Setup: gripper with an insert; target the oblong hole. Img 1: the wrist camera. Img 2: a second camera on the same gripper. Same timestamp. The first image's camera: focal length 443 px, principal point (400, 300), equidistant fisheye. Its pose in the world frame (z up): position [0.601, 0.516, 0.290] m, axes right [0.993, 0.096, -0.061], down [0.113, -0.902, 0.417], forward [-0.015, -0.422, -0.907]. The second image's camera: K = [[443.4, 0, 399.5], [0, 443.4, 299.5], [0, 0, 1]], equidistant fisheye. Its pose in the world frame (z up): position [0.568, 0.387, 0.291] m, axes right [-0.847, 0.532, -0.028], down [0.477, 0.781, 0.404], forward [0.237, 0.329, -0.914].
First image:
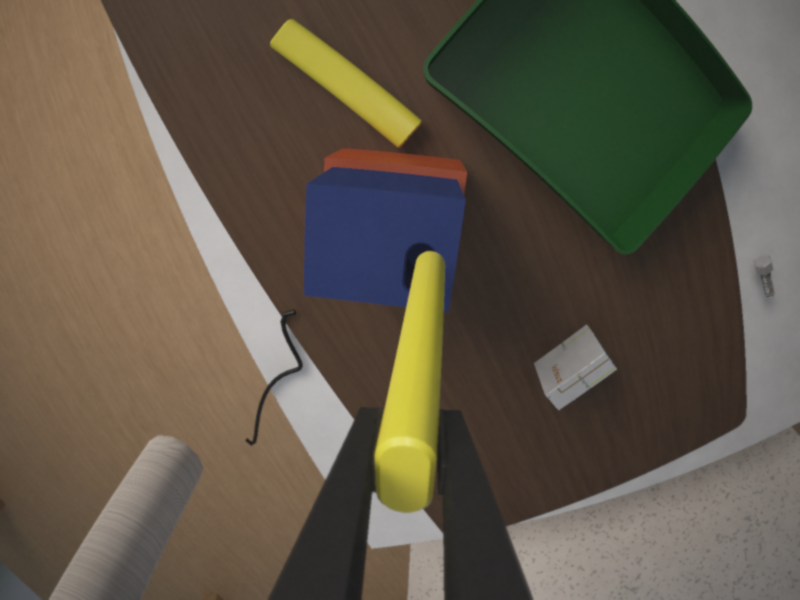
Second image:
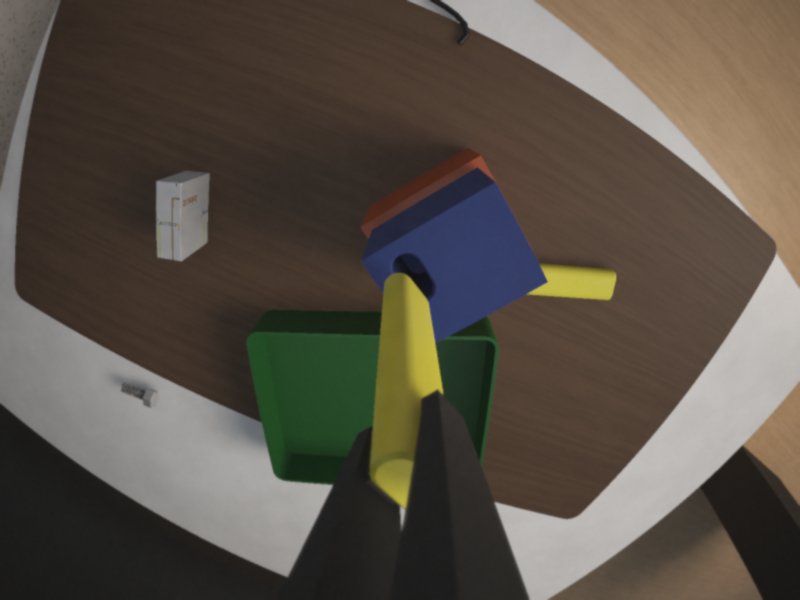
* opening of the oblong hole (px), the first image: (419, 270)
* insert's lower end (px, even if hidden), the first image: (430, 277)
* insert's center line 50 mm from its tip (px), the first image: (422, 337)
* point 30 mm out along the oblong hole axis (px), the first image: (418, 298)
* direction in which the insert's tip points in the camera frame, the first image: [0.11, -0.42, 0.90]
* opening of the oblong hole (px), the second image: (413, 278)
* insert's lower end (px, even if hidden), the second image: (406, 295)
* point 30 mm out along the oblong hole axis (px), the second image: (413, 306)
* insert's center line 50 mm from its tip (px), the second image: (409, 353)
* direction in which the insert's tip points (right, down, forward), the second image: [0.00, -0.38, 0.93]
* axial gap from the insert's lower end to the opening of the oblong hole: 10.9 mm
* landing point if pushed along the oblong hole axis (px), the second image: (407, 285)
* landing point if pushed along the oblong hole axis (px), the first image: (430, 267)
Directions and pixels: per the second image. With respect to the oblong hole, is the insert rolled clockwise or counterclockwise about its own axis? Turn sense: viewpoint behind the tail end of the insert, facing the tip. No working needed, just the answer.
counterclockwise
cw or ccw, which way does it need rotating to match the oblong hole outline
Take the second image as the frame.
cw
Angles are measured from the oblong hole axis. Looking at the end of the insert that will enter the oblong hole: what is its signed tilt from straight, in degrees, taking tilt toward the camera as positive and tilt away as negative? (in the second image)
-2°
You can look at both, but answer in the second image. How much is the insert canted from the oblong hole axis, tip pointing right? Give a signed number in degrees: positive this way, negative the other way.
-2
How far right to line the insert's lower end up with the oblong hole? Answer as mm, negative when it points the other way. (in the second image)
2.6
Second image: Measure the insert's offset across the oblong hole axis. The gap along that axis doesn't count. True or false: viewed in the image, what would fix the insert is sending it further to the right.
True
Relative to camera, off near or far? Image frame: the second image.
Far
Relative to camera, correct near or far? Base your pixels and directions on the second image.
Near
